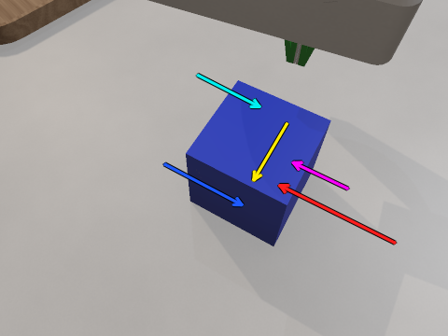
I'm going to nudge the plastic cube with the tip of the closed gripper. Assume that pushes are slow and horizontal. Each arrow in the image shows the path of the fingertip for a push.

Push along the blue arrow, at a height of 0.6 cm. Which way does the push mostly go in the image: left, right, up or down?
right

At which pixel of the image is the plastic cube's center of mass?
[255, 163]

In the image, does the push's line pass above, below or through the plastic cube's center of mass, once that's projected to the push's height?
Below it

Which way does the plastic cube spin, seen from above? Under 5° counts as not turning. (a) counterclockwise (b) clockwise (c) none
a
